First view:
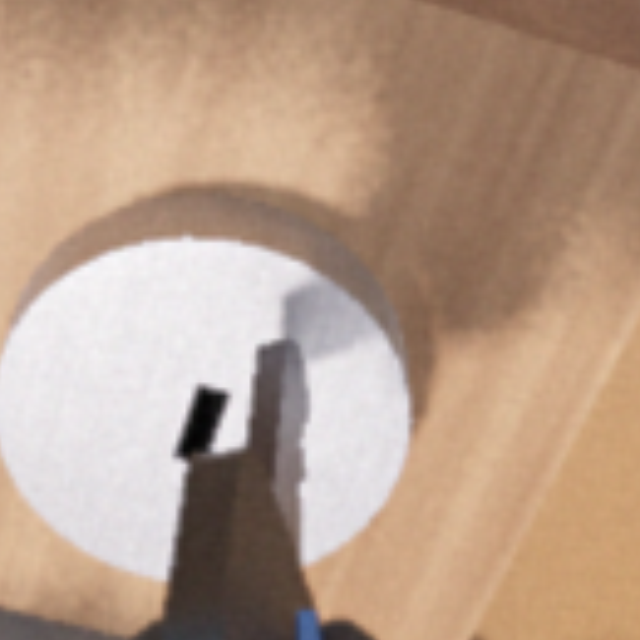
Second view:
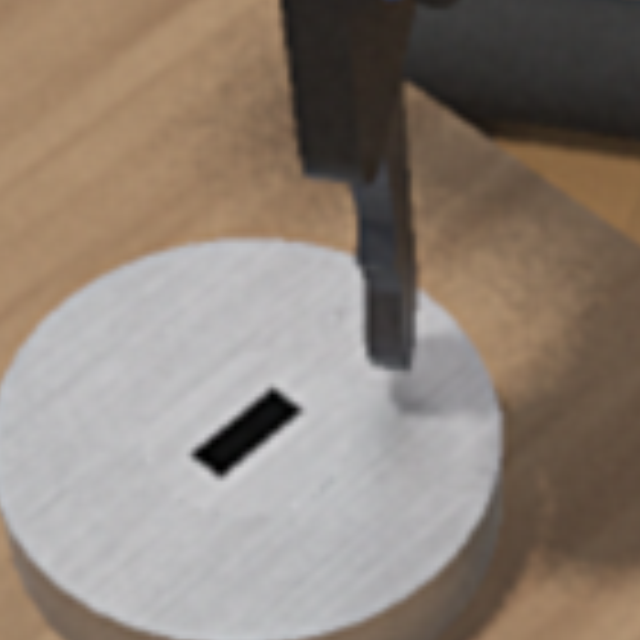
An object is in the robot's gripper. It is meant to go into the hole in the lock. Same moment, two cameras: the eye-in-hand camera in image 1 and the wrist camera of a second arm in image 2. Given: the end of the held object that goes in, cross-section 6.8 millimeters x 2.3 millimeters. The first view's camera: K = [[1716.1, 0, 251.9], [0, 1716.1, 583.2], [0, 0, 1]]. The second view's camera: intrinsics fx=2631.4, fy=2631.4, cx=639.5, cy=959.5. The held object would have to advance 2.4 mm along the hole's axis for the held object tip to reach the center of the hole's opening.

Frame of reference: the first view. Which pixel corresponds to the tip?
[287, 358]
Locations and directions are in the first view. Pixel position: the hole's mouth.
[201, 425]
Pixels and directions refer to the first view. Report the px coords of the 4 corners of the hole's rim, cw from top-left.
[196, 381], [233, 391], [206, 467], [170, 458]
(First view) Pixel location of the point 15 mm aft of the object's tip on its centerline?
[276, 482]
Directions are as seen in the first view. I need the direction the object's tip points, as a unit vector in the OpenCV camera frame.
[0.06, -0.64, 0.76]
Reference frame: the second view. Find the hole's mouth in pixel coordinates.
[246, 432]
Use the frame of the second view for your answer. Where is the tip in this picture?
[394, 357]
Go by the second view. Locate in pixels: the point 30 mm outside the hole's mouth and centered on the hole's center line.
[200, 65]
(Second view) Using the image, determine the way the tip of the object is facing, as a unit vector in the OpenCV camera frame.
[-0.02, 0.47, 0.88]
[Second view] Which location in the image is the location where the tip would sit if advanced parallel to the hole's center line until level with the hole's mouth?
[395, 382]
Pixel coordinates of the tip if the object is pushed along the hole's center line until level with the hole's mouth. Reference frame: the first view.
[287, 340]
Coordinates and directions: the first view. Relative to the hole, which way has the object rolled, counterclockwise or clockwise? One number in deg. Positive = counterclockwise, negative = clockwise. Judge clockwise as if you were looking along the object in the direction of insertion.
34
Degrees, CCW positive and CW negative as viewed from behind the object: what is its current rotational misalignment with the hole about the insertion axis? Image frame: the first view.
34°
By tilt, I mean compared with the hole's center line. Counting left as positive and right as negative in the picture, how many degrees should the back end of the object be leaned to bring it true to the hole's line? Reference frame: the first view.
-2°
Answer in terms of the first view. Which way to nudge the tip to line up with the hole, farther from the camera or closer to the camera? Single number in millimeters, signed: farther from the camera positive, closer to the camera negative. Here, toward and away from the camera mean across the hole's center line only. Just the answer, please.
8
